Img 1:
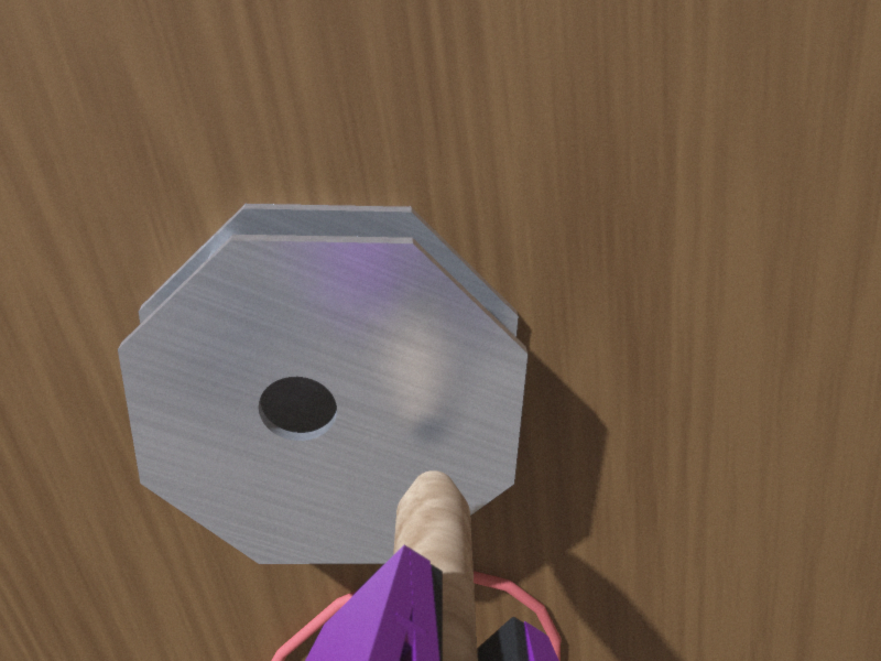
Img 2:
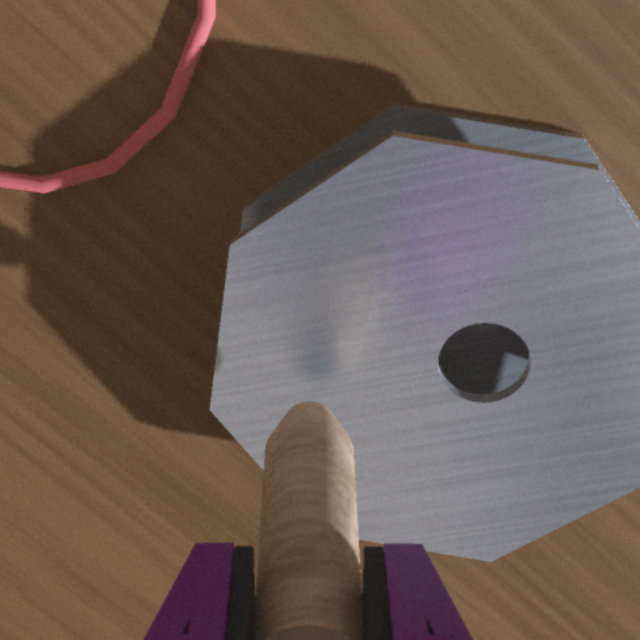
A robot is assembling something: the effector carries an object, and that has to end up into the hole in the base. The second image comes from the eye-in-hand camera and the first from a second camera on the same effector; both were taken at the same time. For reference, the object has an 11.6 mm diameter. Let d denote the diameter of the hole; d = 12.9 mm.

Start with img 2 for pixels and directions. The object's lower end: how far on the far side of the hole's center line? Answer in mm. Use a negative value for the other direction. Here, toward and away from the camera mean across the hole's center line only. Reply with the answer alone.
4.8

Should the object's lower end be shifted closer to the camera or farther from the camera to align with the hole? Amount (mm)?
4.8 mm closer

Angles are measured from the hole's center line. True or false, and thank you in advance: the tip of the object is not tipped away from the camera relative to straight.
True

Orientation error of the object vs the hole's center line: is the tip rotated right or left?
Left

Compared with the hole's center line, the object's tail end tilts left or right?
Right
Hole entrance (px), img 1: [297, 409]
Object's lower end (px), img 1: [433, 487]
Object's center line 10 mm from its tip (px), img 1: [433, 526]
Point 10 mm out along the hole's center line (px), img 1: [291, 446]
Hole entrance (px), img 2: [484, 363]
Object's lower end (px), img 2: [309, 421]
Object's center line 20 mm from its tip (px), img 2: [308, 520]
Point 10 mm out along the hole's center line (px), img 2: [489, 402]
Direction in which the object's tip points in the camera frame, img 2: [0.00, -0.43, 0.90]
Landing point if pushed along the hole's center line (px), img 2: [313, 390]
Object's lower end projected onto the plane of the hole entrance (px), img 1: [431, 457]
